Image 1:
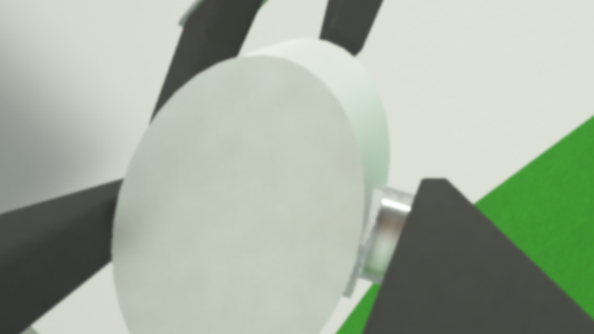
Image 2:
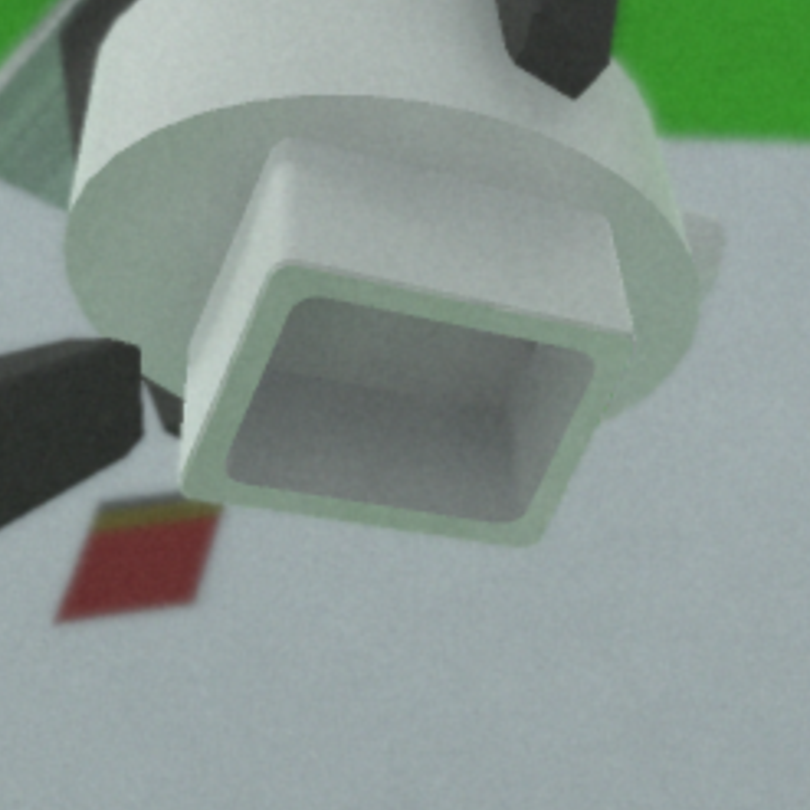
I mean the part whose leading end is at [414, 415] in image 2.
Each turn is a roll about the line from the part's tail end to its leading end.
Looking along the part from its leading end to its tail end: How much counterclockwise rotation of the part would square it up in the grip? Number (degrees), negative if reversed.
-17
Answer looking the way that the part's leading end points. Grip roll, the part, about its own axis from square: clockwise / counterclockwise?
Clockwise
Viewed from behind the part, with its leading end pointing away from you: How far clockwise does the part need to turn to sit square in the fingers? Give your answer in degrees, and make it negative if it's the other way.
-17
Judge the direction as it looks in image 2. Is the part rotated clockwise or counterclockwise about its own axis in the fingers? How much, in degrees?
Counterclockwise, 17°
